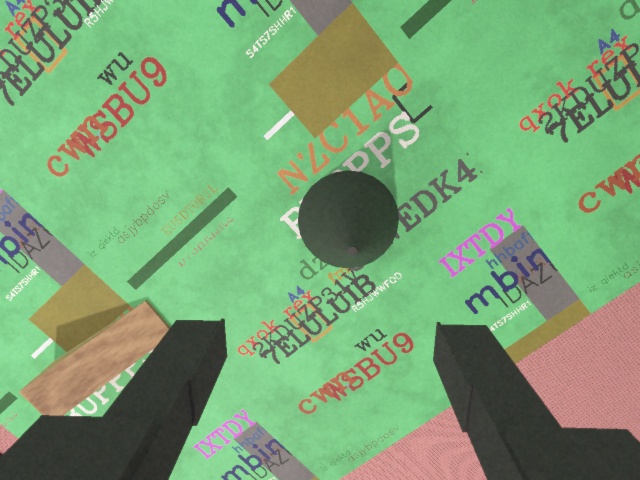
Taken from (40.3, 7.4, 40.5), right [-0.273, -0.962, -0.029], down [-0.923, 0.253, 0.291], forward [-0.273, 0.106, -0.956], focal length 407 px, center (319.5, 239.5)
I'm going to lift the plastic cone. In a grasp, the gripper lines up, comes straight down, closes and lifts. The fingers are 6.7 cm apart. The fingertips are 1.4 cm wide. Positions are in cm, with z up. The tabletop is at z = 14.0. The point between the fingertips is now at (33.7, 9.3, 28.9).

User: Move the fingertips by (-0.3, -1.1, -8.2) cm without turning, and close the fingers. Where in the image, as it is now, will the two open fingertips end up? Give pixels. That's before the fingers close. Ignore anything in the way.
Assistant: (288, 253) and (419, 255)

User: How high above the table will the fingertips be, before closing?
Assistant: 6.7 cm

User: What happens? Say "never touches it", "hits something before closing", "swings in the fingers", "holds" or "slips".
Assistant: never touches it

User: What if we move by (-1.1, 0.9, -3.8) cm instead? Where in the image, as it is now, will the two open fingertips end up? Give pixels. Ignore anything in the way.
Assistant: (236, 317) and (396, 320)

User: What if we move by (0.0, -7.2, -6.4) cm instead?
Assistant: (410, 228) and (559, 230)

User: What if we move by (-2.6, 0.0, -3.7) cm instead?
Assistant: (268, 344) and (425, 347)

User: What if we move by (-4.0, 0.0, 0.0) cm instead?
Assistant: (264, 434) and (457, 439)
